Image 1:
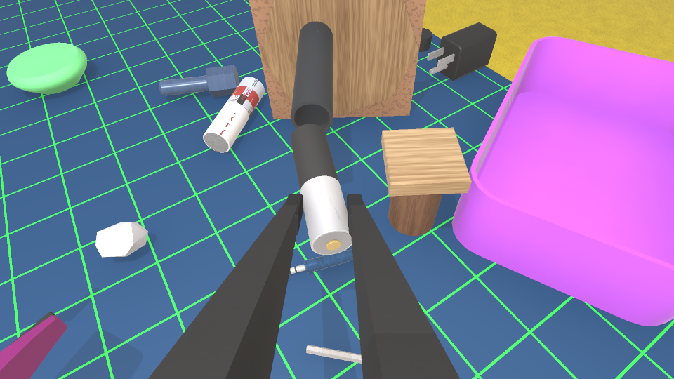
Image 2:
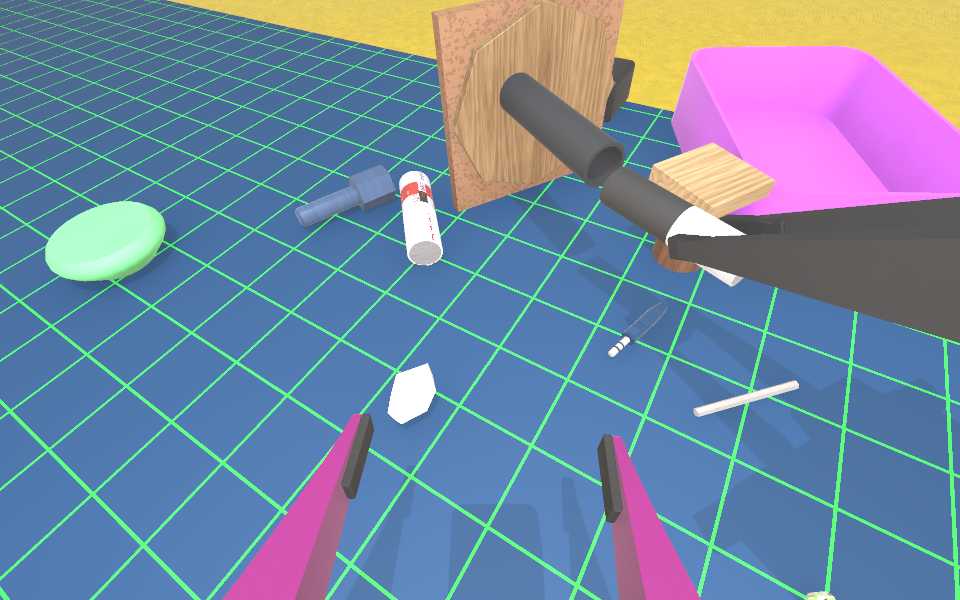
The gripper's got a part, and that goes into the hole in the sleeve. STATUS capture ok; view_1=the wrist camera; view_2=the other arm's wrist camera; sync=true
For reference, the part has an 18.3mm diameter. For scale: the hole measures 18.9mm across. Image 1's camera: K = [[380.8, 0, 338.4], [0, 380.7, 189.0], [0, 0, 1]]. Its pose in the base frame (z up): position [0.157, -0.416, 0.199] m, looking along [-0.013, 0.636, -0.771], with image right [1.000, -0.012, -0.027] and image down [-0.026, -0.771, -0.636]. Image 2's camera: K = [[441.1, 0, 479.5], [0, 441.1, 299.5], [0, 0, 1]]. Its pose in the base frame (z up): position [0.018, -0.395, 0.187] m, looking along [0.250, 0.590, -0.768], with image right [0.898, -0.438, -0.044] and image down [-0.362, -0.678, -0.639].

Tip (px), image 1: [308, 137]
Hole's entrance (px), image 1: [312, 118]
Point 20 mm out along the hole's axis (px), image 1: [310, 145]
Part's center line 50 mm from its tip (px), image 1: [326, 214]
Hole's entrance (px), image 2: [604, 165]
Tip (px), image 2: [613, 185]
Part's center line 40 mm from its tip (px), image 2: [690, 231]
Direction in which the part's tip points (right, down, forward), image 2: [-0.61, -0.60, 0.52]
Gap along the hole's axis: 10.6 mm
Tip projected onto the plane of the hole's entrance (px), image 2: [599, 173]
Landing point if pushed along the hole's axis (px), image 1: [308, 123]
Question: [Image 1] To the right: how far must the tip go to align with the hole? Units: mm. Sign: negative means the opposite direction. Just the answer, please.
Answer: 1.6
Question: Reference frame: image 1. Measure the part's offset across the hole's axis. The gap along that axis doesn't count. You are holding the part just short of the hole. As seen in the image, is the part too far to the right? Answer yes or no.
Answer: No
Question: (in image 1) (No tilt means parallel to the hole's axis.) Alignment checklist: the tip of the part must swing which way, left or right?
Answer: right
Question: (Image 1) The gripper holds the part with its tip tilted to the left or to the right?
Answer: The tip is tilted to the left.
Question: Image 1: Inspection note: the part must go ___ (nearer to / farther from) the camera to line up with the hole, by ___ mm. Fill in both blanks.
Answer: Nearer to, 3.6 mm
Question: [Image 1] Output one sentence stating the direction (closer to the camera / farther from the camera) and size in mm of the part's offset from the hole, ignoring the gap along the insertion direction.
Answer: The part is 3.6 mm farther from the camera.
